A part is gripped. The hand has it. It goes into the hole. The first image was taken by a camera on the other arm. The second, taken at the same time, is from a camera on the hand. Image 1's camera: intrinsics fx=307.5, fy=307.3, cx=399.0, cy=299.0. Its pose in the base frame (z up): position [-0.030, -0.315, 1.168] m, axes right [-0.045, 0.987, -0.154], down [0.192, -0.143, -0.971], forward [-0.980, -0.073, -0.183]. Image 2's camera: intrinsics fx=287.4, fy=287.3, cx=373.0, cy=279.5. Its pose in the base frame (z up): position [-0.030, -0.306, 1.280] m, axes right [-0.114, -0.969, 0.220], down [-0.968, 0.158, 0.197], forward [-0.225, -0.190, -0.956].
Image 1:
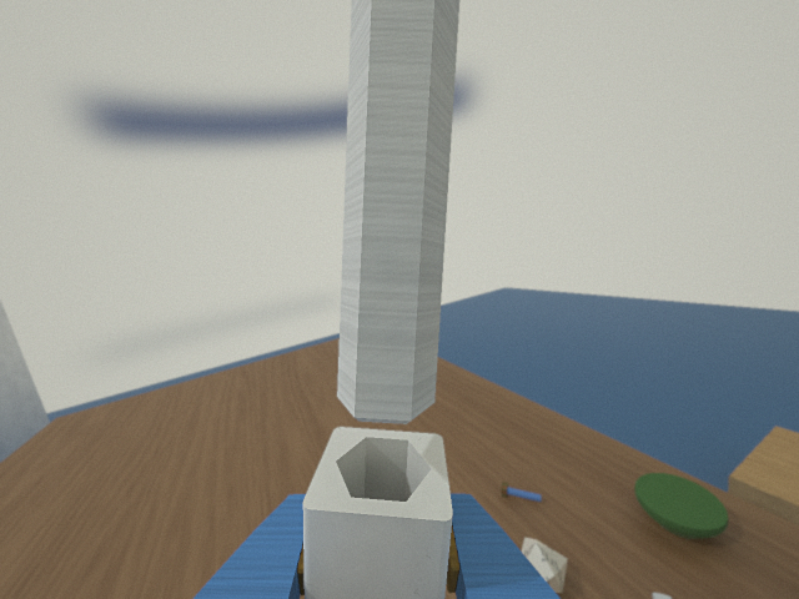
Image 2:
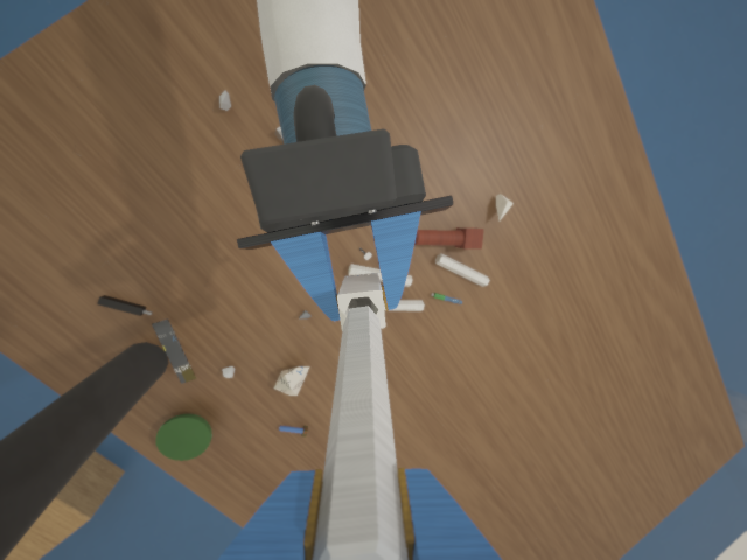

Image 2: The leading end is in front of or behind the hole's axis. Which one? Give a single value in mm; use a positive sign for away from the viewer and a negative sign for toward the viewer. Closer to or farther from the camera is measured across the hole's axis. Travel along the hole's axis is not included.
0.4
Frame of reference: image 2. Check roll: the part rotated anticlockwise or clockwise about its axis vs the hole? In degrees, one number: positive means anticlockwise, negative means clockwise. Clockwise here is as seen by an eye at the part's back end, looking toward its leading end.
1
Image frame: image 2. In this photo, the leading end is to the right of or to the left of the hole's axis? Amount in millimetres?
right, 0.2 mm
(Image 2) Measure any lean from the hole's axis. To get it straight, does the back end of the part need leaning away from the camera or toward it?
Toward the camera
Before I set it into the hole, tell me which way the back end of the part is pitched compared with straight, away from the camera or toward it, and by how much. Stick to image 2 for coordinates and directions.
Away from the camera by 7°
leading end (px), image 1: (385, 405)
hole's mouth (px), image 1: (383, 465)
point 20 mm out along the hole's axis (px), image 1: (387, 373)
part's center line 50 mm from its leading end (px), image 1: (398, 141)
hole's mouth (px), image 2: (361, 311)
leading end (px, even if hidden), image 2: (361, 320)
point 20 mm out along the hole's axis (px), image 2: (361, 324)
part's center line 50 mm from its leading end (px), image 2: (360, 384)
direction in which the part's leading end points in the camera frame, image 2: [-0.03, -0.33, 0.94]
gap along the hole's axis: 13.0 mm
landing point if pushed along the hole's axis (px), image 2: (362, 312)
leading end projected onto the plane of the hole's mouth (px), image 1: (383, 463)
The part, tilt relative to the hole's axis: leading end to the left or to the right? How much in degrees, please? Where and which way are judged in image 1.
0 deg
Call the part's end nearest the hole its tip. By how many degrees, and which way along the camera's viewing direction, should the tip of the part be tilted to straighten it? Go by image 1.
7° away from the camera
